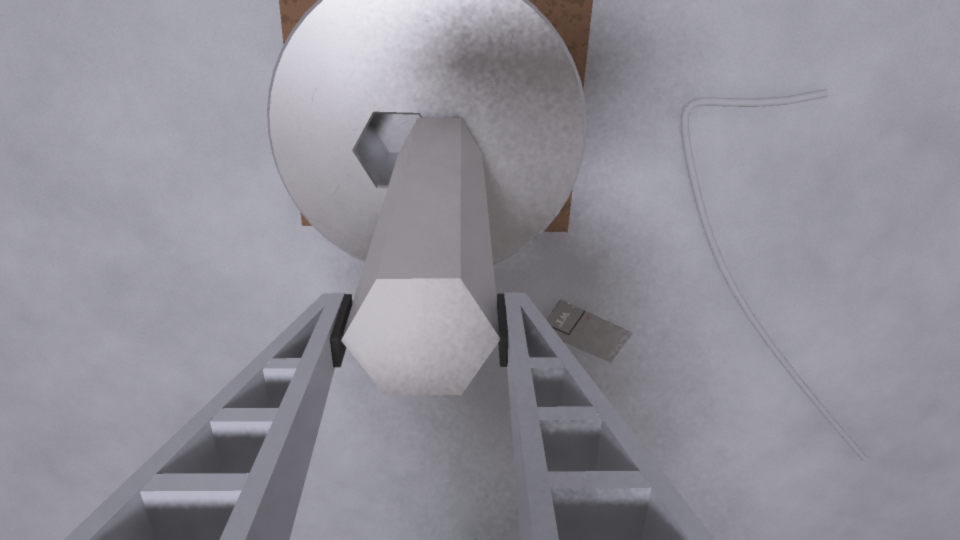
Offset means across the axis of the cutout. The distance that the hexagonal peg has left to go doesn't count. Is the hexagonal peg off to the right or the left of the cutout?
It's off to the right.
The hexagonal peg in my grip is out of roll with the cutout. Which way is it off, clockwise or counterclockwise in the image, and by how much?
Counterclockwise, by 2°.
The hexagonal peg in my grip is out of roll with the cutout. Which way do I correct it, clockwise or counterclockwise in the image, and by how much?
Clockwise, by 2°.
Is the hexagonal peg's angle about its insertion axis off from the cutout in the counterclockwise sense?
Yes.
